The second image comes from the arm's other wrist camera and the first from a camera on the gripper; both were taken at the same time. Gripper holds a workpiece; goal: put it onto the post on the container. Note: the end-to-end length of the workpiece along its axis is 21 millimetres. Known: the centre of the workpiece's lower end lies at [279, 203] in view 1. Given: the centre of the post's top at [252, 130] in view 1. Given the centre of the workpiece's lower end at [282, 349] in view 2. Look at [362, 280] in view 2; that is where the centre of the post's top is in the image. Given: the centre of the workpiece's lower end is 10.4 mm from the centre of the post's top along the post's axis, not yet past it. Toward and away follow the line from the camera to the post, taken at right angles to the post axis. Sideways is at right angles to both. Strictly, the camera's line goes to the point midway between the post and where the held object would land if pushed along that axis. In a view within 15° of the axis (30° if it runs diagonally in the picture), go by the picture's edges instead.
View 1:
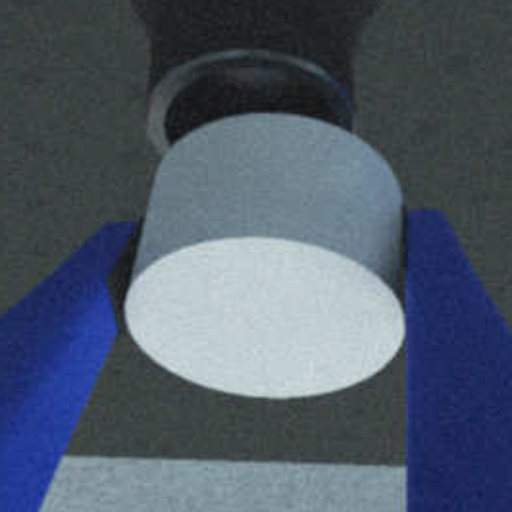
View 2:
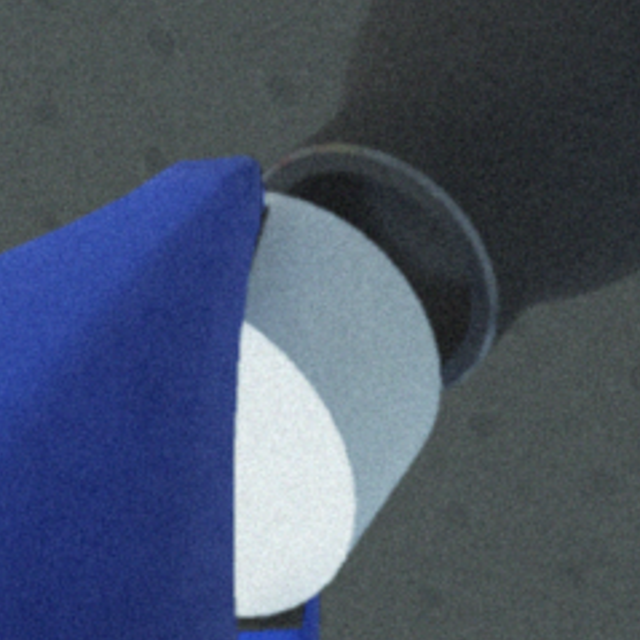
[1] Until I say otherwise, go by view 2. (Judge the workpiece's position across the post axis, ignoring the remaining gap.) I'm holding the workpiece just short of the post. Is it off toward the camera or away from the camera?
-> It's off away from the camera.
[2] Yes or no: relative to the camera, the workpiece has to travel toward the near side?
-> Yes
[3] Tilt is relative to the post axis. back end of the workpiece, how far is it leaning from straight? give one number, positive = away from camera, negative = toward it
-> -7°
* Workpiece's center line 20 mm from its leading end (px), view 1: [267, 319]
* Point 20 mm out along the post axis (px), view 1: [250, 243]
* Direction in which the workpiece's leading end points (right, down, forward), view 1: [0.00, -0.74, 0.67]
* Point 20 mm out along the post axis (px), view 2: [263, 379]
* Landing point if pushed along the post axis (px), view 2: [331, 301]
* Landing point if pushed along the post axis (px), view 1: [278, 148]
